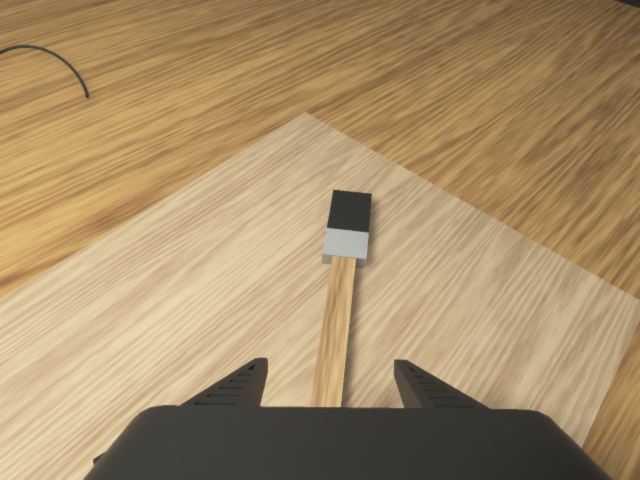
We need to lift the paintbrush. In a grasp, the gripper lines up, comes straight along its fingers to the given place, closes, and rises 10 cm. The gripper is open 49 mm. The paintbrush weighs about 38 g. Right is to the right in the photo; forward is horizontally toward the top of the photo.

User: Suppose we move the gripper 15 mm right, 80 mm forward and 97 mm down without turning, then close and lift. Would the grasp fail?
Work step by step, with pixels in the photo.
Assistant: Open fingertips: [310, 304] and [379, 305]
Their height above the table: 8 mm
Way in: clear.
The fingers overlap it by 9 mm from their tips.
Width at the pads: 18 mm
Once gripped, the pads press on it head-on.
Weight: about 38 g
Center of mass: [342, 273]
The pads can hold that.
Answer: No

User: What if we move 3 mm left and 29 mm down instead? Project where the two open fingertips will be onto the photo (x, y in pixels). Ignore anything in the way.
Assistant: [266, 388] and [376, 389]

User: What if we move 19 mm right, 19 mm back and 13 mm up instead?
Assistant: [316, 406] and [463, 408]

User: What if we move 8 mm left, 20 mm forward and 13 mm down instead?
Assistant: [256, 333] and [366, 334]

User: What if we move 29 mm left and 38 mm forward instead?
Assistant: [210, 280] and [319, 282]
